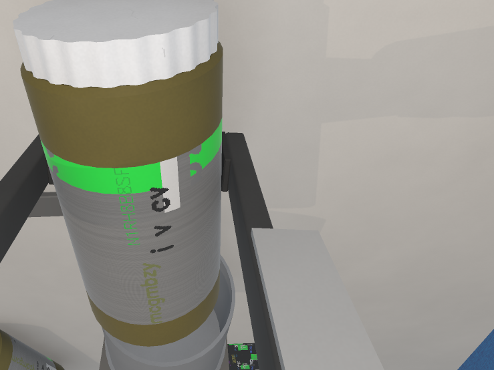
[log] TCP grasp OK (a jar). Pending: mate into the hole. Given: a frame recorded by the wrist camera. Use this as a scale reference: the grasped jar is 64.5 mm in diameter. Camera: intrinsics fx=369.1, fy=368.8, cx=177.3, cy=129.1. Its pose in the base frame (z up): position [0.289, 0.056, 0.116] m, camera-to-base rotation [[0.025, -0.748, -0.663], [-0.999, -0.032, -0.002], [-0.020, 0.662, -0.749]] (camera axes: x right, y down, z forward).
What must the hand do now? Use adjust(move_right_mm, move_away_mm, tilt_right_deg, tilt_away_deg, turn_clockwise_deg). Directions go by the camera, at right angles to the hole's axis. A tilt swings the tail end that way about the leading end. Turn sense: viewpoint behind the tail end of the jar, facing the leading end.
adjust(5.6, 0.1, 4, -9, 0)
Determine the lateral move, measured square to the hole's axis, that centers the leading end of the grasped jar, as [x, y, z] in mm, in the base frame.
[0.0, -5.6, -0.5]
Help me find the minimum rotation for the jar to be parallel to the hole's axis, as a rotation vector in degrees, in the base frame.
[0, -9, -5]
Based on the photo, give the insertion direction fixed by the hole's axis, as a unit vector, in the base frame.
[-1.00, 0.00, 0.00]
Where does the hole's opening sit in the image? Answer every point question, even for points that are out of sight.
[166, 288]
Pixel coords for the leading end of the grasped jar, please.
[155, 282]
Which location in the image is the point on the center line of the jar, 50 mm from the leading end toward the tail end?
[145, 209]
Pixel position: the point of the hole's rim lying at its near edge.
[168, 362]
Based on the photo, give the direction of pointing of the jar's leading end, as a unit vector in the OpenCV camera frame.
[0.05, 0.84, 0.53]
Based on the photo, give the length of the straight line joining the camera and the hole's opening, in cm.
20.7 cm
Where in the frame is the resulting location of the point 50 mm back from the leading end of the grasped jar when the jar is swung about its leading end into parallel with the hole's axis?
[153, 224]
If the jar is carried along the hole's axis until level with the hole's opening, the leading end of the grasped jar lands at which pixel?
[155, 288]
